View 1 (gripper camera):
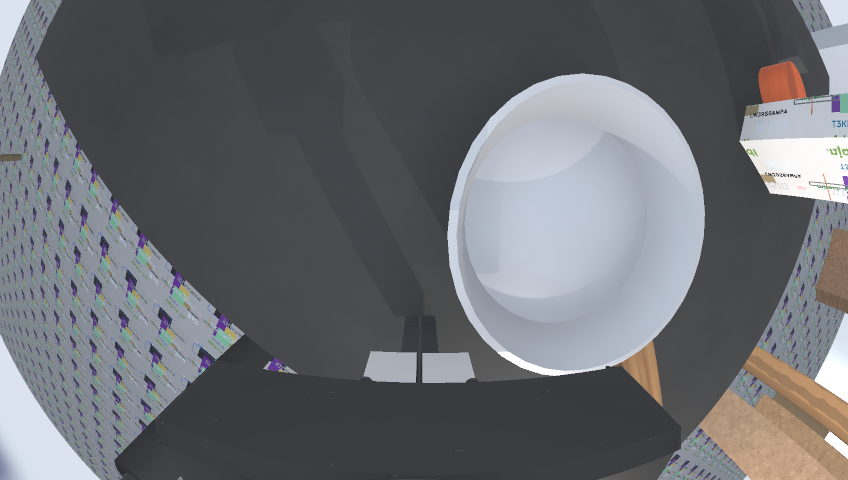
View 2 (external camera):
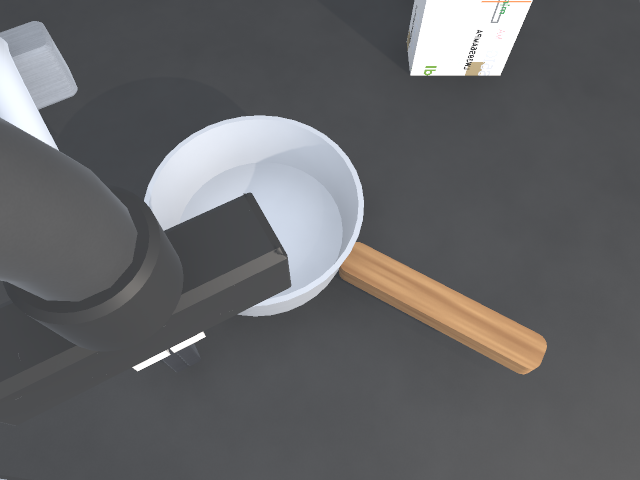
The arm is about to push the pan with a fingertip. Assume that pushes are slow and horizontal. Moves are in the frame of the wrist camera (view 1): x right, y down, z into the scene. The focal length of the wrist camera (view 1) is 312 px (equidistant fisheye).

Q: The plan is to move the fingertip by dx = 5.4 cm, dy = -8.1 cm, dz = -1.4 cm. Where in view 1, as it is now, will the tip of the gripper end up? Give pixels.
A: (524, 174)

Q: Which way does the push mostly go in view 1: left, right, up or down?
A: up

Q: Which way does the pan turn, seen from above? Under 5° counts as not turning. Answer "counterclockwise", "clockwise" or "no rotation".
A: clockwise
